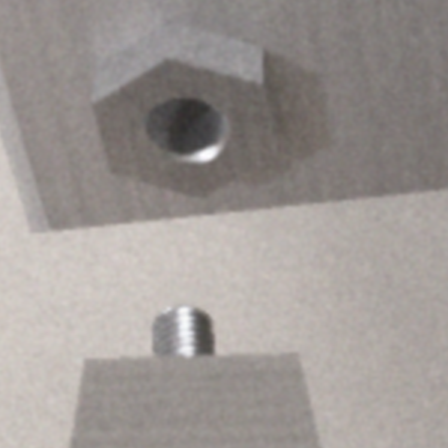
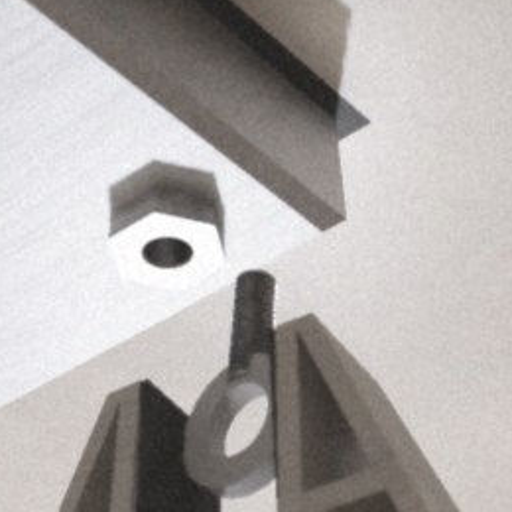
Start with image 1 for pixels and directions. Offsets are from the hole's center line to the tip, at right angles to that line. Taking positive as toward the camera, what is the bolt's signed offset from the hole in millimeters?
-9.7 mm
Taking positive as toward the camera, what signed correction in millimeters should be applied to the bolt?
+9.7 mm
